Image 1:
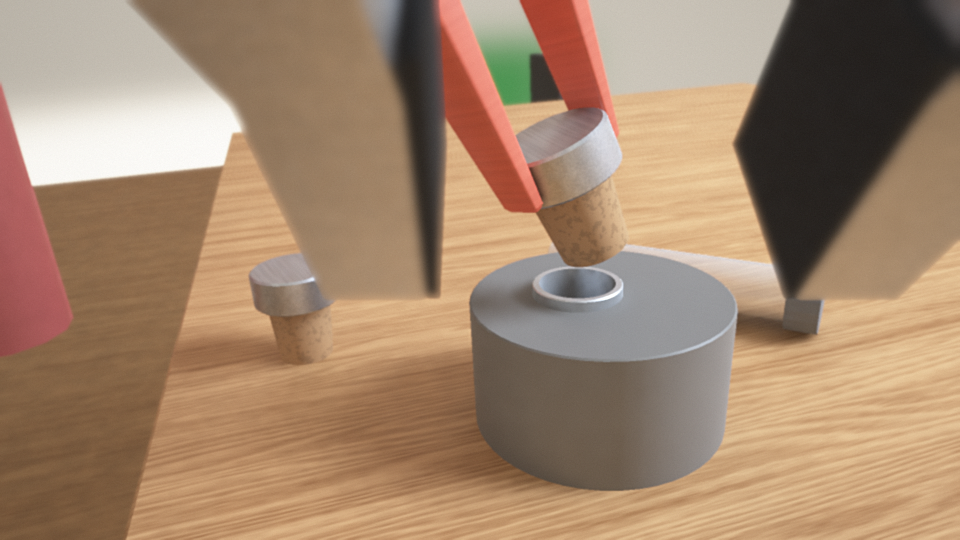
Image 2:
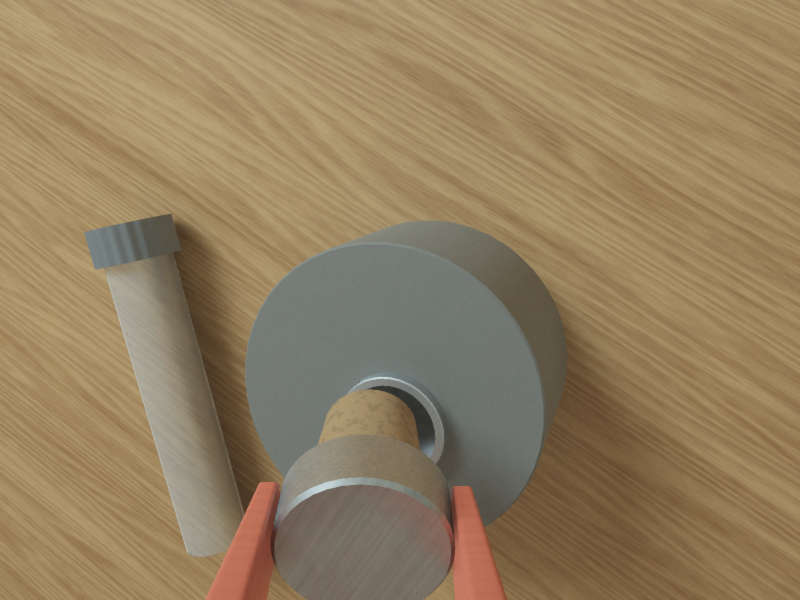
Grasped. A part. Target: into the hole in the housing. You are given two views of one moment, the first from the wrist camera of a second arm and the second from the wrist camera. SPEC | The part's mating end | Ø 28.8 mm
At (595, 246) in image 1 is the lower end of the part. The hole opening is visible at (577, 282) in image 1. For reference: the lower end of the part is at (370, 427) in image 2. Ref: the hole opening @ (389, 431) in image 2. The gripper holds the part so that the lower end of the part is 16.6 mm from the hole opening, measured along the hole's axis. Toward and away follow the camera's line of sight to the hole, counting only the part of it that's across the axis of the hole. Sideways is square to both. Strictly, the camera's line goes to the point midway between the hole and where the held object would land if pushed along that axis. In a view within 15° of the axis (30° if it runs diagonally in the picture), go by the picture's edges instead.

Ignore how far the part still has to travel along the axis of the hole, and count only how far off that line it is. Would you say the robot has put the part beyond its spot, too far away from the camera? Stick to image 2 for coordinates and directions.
No
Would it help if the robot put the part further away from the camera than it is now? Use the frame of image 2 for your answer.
Yes
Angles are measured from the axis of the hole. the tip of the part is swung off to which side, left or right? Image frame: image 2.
left
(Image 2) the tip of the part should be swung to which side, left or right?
right
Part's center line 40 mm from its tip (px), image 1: (554, 149)
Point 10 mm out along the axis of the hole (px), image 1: (577, 258)
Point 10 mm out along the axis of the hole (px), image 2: (377, 445)
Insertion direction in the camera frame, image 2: [0.35, -0.24, 0.90]
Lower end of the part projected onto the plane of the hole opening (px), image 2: (391, 405)
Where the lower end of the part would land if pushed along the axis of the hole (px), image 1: (594, 288)
